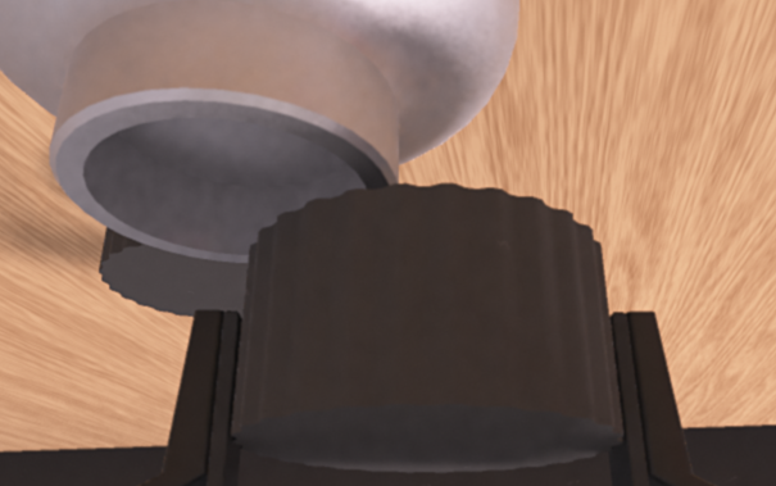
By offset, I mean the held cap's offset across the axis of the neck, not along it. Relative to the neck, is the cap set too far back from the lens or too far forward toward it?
Too far back from the lens, 8.1 mm.
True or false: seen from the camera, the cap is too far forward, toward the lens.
False
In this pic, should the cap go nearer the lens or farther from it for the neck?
Nearer
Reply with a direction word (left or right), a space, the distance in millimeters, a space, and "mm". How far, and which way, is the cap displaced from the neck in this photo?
right 29.1 mm
